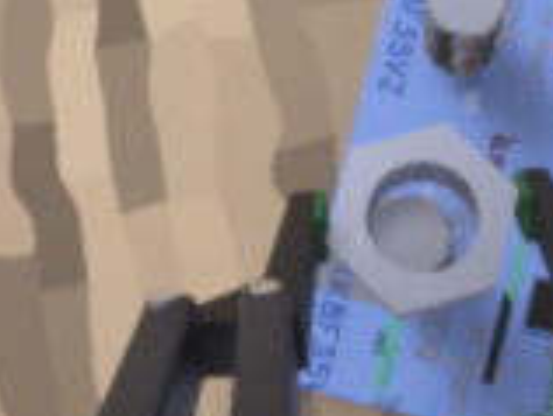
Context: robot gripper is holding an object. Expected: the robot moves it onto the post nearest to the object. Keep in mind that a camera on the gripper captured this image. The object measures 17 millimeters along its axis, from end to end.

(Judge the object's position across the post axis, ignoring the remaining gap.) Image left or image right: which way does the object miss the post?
Image right

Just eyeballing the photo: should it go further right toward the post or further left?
It should go further left.
